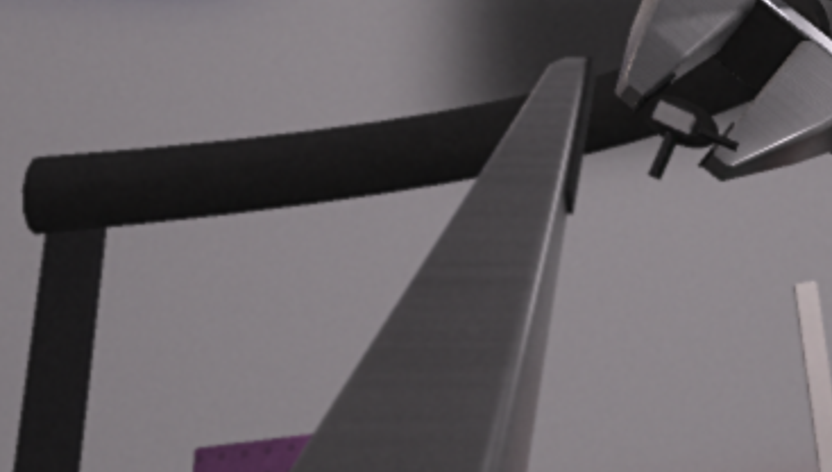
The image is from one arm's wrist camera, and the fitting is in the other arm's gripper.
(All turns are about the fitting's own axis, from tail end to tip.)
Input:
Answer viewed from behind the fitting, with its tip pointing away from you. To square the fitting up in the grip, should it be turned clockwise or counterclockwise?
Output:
counterclockwise

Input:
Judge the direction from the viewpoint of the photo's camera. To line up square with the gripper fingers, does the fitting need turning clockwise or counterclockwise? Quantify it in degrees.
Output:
clockwise, 16°

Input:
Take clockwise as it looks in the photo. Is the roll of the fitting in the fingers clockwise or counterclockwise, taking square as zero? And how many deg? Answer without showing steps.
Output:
counterclockwise, 16°
